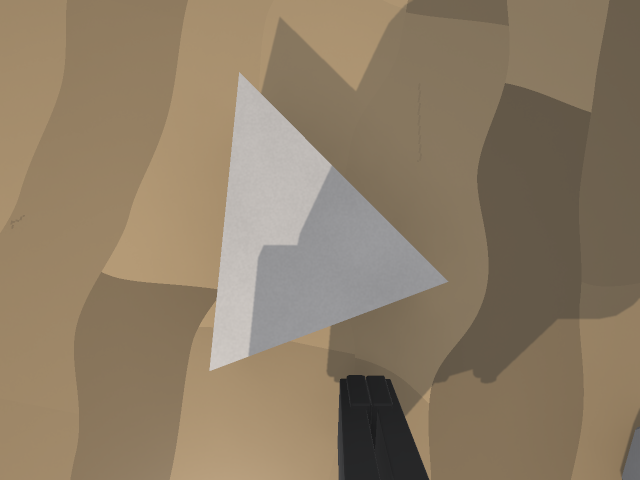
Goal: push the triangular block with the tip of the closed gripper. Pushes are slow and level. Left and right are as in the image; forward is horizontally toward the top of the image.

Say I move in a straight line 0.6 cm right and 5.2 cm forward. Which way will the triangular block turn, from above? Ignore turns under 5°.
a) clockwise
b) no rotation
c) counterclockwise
c

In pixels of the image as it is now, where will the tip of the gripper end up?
[379, 247]

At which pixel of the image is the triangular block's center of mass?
[300, 245]

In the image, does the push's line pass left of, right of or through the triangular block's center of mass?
Right of it

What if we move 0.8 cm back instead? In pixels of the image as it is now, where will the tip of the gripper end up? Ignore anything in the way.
[363, 437]

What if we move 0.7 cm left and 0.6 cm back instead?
[340, 431]
